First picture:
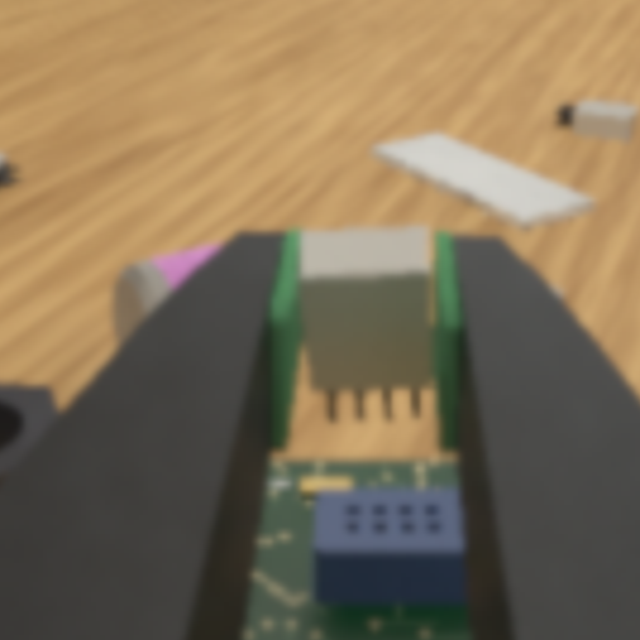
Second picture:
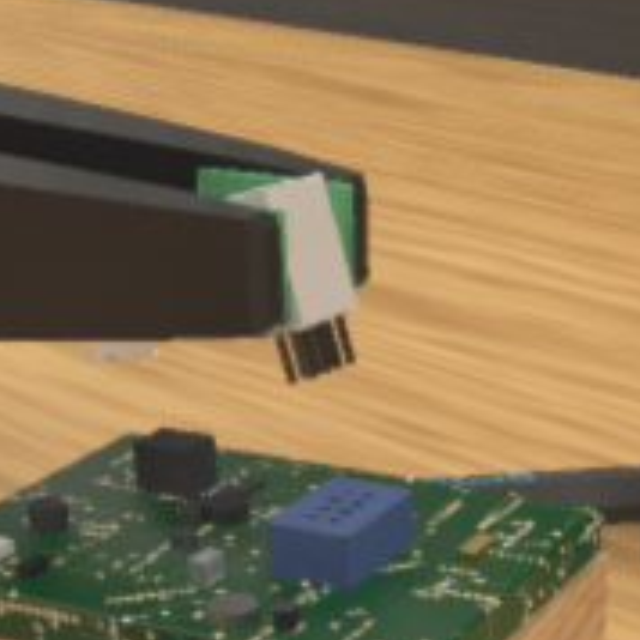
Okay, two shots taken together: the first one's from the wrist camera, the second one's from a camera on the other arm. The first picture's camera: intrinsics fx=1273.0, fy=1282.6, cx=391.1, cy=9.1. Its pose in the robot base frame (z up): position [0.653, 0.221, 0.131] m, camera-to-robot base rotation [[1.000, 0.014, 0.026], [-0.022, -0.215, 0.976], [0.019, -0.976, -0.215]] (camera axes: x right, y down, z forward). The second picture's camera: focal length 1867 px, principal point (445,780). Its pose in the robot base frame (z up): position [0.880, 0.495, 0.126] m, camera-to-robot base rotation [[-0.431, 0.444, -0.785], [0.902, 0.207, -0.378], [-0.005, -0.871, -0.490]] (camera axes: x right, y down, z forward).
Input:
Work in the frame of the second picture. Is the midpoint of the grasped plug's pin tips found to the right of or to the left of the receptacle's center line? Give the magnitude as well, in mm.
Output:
1.9 mm left

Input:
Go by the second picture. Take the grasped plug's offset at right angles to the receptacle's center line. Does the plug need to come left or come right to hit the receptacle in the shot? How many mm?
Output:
Right, 1.9 mm

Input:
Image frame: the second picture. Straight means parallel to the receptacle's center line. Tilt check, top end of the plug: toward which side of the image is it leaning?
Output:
Left

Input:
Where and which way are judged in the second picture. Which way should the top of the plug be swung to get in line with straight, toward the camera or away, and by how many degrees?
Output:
Toward the camera, 13°

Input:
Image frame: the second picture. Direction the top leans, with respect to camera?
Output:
Away from the camera.

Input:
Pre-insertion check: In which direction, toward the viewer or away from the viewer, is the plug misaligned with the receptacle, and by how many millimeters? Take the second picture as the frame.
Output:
Away from the viewer, 4.2 mm

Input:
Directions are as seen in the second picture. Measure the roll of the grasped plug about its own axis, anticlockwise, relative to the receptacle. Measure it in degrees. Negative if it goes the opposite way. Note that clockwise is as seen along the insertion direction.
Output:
-1

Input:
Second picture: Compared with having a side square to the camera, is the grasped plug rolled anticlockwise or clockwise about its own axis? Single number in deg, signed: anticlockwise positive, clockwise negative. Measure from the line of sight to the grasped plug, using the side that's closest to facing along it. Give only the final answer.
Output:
-33
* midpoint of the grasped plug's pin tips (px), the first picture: (374,406)
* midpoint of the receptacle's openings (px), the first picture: (393,517)
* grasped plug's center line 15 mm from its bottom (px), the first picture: (368,319)
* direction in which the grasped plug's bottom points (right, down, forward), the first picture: [0.04, 0.86, 0.51]
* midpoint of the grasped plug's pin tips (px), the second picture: (322,373)
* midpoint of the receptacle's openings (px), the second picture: (340,505)
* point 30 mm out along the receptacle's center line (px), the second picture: (333,296)
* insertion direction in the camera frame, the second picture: [0.01, 0.87, 0.49]
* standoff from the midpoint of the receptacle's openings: 18.2 mm
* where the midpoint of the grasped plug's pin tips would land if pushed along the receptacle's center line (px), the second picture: (327,495)
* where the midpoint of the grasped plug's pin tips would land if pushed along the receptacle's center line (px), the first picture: (372,535)

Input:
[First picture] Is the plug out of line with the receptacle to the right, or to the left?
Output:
left

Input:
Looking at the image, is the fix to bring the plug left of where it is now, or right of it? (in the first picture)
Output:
The fix is to bring it right.
